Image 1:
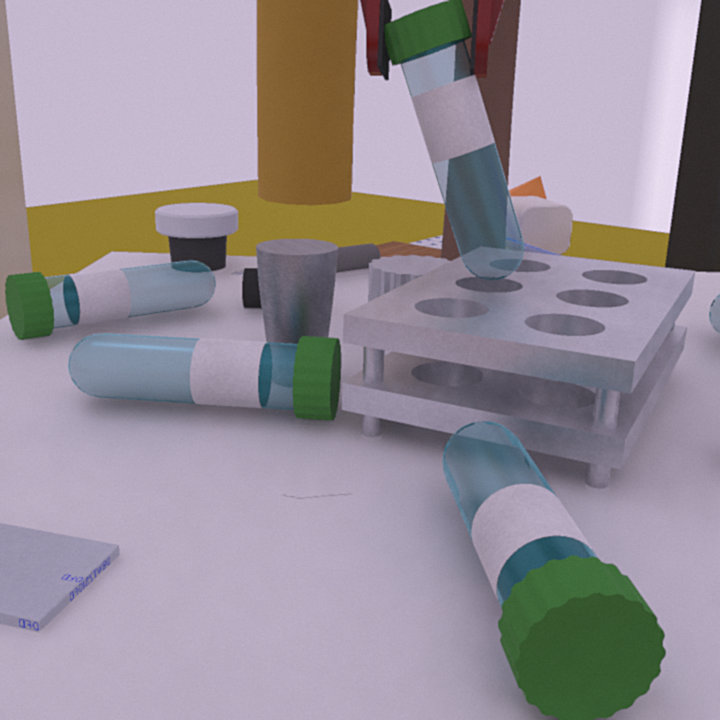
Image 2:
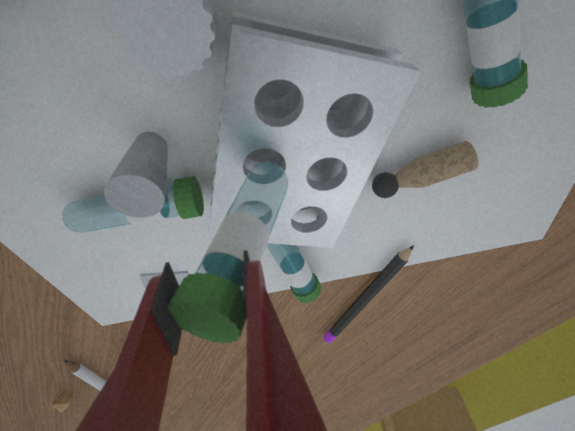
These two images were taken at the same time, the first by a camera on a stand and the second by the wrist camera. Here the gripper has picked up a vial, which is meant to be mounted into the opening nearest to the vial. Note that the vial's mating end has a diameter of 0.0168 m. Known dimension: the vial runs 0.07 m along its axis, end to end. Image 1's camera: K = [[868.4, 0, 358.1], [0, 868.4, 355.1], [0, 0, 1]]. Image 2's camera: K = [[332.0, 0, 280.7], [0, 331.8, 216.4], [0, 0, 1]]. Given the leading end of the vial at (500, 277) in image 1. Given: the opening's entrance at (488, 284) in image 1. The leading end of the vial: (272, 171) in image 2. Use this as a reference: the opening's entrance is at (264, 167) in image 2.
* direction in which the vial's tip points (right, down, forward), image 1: [0.32, 0.92, 0.23]
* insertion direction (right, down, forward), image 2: [-0.11, -0.69, 0.71]
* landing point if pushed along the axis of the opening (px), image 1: (500, 285)

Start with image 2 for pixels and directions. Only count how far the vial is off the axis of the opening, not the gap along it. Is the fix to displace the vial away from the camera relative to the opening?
No

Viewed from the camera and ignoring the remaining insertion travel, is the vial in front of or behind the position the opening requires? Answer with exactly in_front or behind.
behind
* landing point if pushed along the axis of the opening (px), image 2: (272, 168)
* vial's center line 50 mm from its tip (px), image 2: (229, 266)
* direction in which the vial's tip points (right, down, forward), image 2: [0.25, -0.68, 0.69]
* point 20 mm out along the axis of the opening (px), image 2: (268, 198)

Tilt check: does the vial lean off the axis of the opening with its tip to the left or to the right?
right

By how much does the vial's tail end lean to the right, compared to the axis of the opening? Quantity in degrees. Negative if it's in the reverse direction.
-21

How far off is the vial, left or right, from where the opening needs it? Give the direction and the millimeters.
3.0 mm right

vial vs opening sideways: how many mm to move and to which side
3.0 mm, left
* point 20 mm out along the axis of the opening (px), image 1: (494, 209)

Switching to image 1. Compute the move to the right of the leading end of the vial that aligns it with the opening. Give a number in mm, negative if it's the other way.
-3.0
